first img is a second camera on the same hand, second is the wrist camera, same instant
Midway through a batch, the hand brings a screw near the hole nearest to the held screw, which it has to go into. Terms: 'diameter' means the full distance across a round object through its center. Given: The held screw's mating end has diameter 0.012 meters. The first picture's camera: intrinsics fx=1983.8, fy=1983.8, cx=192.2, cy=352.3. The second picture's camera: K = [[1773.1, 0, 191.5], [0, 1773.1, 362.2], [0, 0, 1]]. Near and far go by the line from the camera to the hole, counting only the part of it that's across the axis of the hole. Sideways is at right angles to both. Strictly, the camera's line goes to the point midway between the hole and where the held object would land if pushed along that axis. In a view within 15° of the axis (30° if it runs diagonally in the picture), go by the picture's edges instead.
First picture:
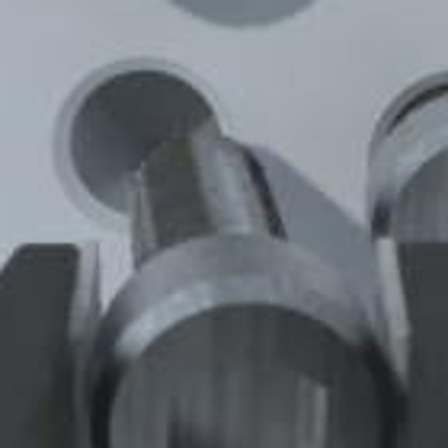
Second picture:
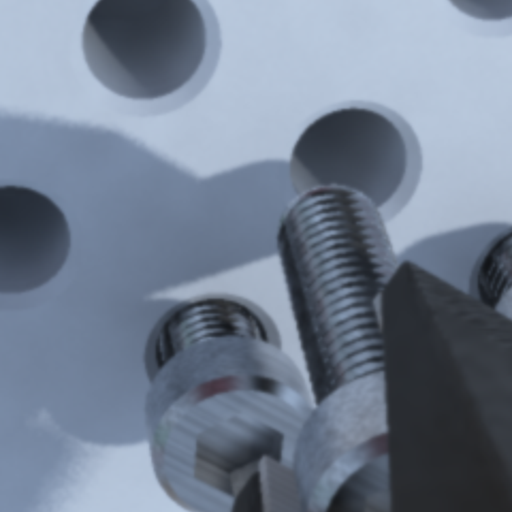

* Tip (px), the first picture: (198, 196)
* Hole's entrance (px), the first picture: (145, 149)
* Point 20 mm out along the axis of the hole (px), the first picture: (134, 215)
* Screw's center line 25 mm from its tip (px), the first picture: (217, 290)
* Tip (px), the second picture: (328, 230)
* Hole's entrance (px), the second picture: (350, 169)
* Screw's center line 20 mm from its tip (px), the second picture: (357, 327)
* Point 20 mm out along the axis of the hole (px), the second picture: (387, 245)
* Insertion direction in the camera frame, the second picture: [-0.11, -0.49, 0.87]
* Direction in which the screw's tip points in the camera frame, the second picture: [-0.08, -0.55, 0.83]
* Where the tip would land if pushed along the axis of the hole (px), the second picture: (314, 197)
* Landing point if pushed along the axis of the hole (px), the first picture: (200, 168)
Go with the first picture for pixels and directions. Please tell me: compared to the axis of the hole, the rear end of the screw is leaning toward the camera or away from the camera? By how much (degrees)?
Toward, 1.1°
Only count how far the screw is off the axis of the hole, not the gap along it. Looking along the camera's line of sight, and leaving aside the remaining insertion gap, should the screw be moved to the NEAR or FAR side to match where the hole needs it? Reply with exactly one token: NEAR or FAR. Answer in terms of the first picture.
NEAR
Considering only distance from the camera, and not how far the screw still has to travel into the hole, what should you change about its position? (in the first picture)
Move it closer to the camera
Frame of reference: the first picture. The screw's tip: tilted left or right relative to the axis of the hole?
Left
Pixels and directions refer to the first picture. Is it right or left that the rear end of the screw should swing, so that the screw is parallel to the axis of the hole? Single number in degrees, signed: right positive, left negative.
-4.1
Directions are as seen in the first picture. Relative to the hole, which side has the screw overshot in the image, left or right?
Right
